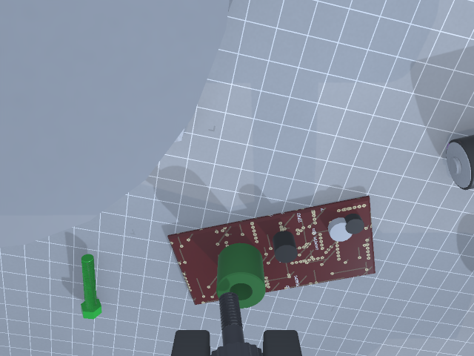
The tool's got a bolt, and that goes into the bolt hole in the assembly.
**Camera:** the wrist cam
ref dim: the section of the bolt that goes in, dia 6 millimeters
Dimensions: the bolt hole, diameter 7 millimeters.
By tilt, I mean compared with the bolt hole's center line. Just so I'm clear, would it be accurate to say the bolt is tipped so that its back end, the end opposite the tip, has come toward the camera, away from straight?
No
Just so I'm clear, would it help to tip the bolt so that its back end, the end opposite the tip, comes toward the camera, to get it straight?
Yes
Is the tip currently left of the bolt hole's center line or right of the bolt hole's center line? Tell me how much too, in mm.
left, 4 mm
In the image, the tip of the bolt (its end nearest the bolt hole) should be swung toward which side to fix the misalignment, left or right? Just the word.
right
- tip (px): (228, 298)
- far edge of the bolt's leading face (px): (228, 304)
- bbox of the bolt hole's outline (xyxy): [229, 283, 252, 300]
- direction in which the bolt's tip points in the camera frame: [-0.11, -0.58, 0.80]
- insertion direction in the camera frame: [-0.01, -0.48, 0.88]
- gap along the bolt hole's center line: 2 mm
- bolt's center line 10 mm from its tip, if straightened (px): (228, 325)
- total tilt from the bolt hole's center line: 9 degrees
